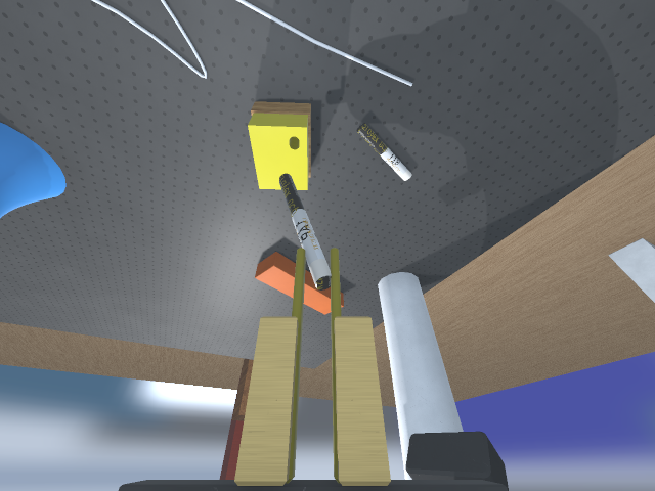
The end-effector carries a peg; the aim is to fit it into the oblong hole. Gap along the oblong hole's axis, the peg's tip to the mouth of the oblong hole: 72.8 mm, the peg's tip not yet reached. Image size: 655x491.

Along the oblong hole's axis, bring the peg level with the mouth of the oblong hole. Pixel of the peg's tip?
(293, 133)
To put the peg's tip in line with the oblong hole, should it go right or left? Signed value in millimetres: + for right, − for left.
2
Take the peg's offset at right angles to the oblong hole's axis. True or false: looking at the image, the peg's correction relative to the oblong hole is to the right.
True
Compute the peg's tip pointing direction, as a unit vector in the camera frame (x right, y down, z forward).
[-0.31, -0.73, 0.61]
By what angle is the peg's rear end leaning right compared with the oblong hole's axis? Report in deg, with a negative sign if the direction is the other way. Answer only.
18
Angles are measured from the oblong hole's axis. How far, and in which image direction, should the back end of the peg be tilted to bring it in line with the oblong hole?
18° to the left
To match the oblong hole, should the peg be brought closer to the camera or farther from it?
Farther
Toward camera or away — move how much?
9 mm away from the camera.
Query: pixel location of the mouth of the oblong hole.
(294, 143)
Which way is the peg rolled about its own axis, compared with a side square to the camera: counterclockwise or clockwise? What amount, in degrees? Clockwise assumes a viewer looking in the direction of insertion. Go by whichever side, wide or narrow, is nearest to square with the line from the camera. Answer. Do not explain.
Clockwise, 12 degrees
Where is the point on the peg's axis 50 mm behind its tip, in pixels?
(304, 230)
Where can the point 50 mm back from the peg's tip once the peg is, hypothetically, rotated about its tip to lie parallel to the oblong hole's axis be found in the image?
(276, 232)
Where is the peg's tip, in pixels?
(285, 180)
